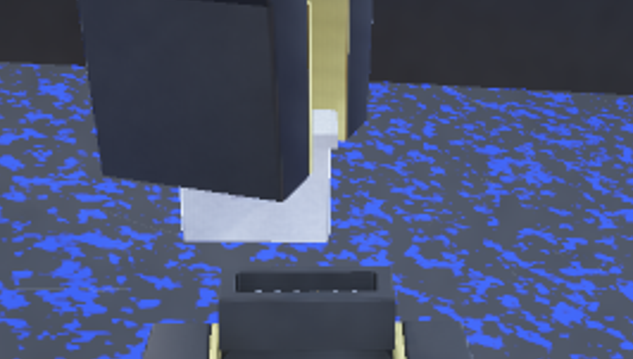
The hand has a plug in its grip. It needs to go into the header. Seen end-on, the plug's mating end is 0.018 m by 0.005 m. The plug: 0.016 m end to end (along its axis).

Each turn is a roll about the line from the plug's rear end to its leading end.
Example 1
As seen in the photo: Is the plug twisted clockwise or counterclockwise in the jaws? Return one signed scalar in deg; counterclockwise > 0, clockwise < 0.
+22
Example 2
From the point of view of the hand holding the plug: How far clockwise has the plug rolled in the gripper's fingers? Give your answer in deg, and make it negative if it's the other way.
-22
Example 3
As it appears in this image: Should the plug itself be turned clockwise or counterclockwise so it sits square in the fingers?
clockwise
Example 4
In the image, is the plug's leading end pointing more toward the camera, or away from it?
away
